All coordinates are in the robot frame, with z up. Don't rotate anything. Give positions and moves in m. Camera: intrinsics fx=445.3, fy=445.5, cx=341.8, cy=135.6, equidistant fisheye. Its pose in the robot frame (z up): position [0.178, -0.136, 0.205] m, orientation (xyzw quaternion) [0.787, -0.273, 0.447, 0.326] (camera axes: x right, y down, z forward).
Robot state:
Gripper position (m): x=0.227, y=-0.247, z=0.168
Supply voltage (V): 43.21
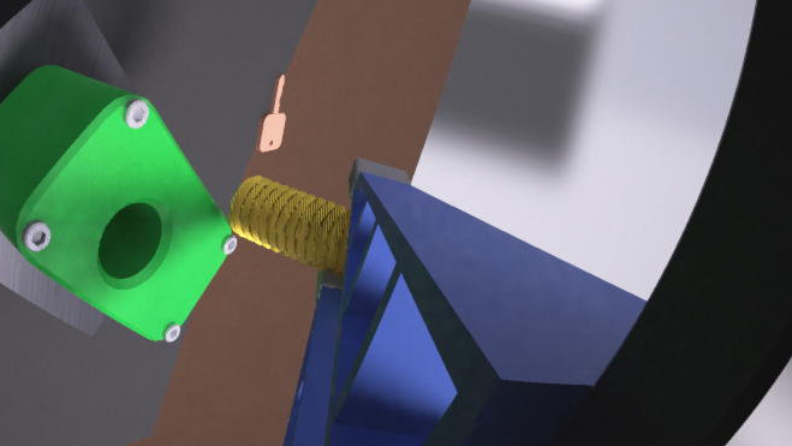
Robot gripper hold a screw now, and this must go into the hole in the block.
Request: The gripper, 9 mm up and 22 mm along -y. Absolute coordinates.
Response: x=0.227, y=-0.269, z=0.177
